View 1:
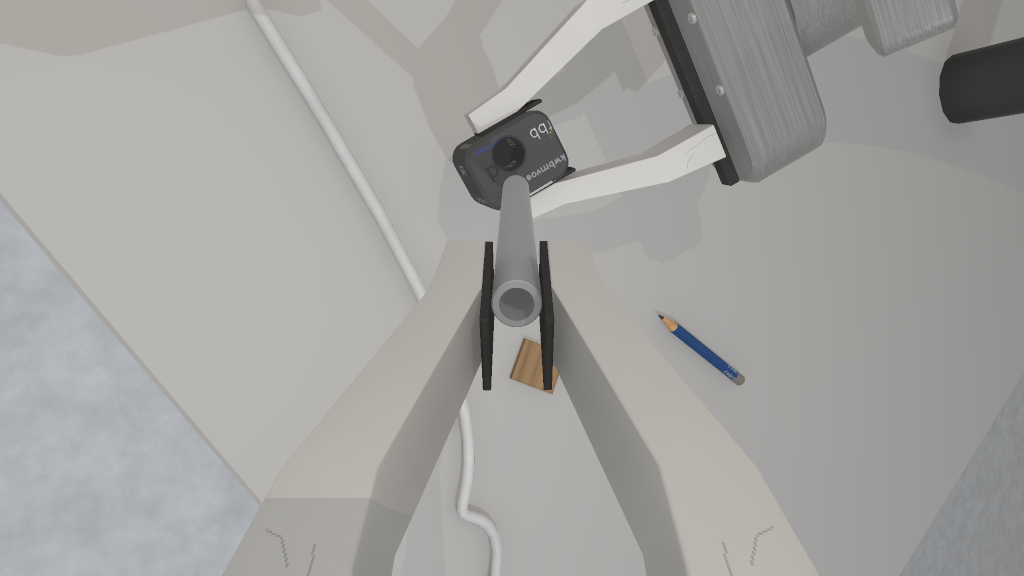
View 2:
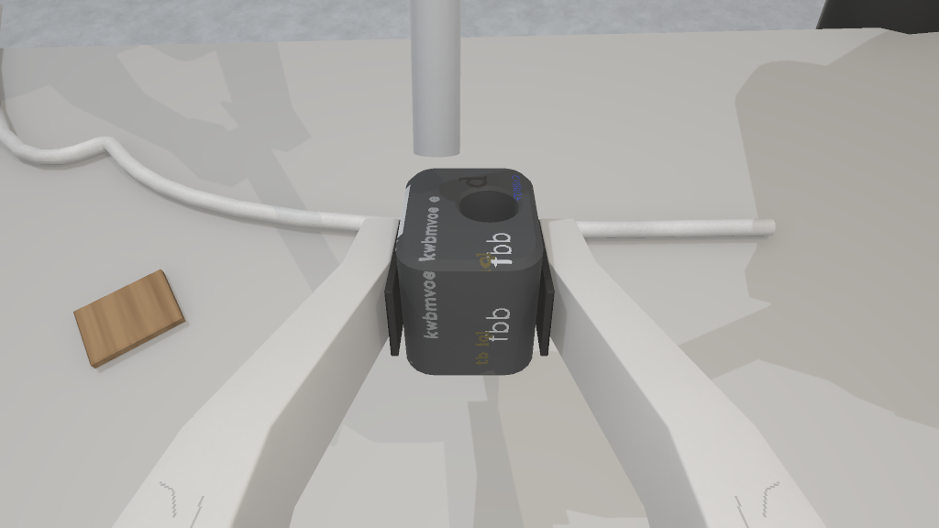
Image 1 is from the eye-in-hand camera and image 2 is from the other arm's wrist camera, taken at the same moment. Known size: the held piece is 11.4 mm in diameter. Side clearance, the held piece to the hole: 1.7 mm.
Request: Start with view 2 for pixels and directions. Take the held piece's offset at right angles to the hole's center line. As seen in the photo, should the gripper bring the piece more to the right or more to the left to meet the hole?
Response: It should bring it more to the right.
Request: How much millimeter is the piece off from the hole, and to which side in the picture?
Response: 12.7 mm to the left
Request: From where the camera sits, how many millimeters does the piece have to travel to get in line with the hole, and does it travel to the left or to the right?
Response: 12.7 mm, to the right
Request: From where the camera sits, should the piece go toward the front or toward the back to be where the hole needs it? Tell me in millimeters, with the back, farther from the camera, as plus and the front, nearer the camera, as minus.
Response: -7.0 mm
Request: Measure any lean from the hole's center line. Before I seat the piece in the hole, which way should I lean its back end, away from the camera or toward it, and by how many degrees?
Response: Toward the camera, by 17 degrees.
